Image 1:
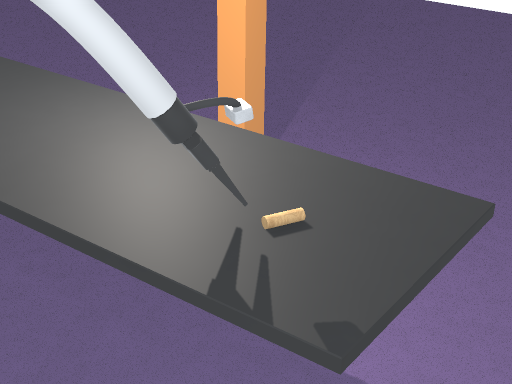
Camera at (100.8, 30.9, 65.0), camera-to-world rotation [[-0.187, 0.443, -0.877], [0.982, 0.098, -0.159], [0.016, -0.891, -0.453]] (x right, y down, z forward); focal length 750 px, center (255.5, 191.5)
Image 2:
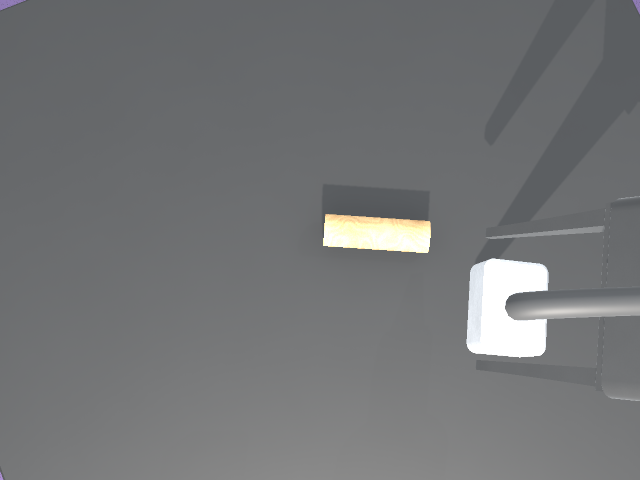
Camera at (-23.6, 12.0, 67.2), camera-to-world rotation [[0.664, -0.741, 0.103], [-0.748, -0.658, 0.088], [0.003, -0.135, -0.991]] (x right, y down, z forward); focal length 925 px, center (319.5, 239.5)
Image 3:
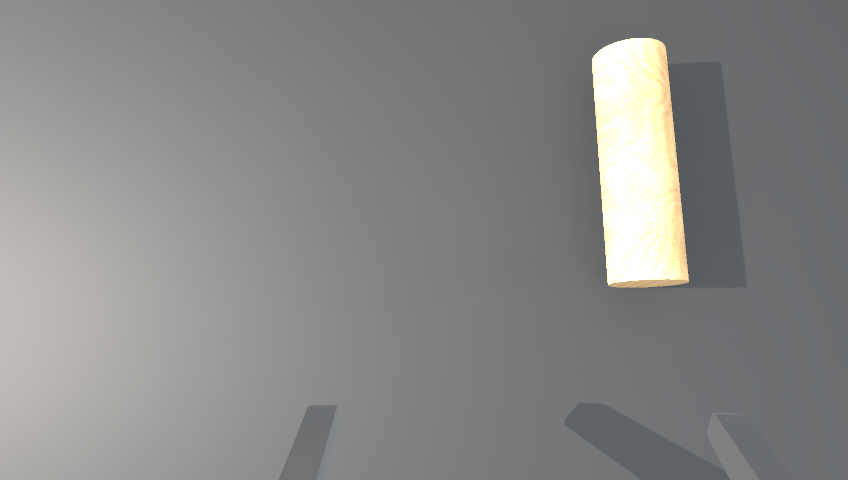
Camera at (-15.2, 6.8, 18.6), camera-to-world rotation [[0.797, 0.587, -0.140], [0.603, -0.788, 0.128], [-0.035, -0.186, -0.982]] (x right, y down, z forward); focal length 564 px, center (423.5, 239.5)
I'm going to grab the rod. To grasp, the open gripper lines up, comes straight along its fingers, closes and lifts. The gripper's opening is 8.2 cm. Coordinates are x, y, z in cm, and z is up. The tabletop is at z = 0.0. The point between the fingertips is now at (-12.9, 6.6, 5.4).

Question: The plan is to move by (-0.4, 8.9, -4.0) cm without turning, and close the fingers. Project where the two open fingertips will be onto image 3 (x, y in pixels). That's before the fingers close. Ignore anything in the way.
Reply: (527, 157) and (792, 159)

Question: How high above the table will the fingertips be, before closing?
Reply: 1.4 cm

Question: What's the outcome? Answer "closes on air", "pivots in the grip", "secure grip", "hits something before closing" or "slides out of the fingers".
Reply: secure grip

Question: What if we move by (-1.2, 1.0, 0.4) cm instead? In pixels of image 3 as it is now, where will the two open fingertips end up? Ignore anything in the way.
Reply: (321, 346) and (692, 353)

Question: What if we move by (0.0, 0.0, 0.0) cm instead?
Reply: (338, 416) and (708, 424)
